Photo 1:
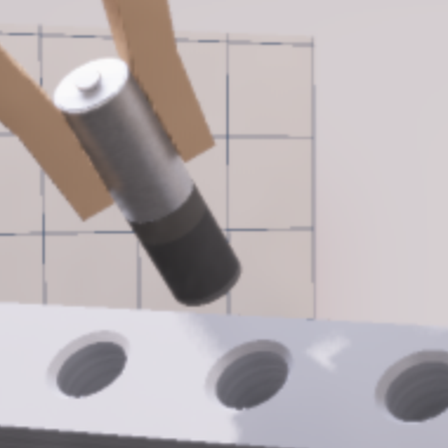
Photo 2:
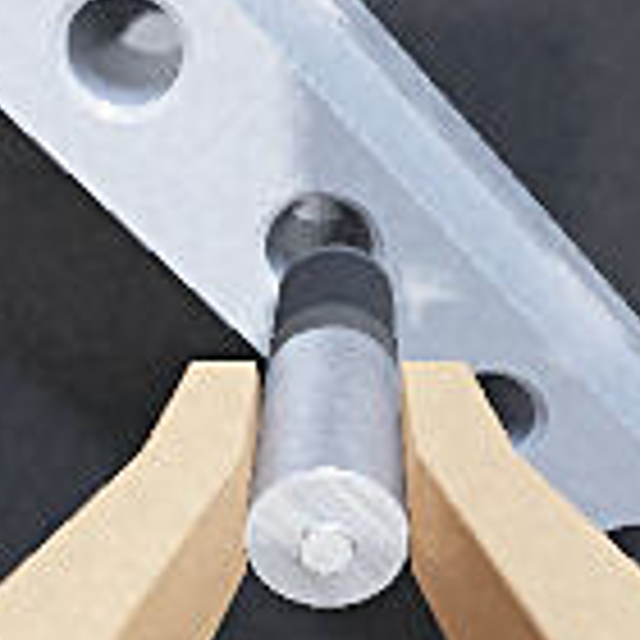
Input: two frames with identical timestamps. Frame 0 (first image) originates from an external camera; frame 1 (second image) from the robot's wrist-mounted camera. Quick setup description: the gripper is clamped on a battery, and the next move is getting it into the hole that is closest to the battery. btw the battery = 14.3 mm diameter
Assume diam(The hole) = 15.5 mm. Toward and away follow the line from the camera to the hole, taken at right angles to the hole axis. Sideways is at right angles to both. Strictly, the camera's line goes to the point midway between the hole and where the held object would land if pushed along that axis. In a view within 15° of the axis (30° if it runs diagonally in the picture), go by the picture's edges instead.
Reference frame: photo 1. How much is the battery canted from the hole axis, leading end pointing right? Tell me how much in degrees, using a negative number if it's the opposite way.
1.3
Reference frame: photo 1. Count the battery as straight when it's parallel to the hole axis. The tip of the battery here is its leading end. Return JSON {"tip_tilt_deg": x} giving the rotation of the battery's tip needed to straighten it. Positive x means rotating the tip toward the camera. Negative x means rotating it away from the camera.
{"tip_tilt_deg": -1.8}
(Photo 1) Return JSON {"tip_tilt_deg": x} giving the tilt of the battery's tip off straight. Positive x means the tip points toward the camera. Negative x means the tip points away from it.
{"tip_tilt_deg": 1.8}
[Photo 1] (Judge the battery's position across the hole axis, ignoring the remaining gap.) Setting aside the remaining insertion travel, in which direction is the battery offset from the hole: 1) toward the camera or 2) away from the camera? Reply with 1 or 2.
2
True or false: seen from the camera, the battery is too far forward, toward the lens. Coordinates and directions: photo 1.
False
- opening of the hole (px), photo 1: (248, 374)
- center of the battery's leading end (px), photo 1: (207, 280)
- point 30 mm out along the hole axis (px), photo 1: (190, 271)
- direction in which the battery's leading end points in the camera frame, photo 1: [0.27, 0.67, 0.69]
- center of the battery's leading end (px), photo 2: (335, 297)
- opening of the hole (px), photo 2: (318, 252)
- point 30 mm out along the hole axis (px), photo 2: (316, 356)
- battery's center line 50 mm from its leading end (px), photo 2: (326, 542)
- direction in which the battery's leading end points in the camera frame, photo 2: [0.02, -0.43, 0.90]
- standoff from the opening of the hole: 22.5 mm
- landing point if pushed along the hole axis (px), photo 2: (334, 225)
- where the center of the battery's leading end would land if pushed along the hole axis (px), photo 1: (250, 357)
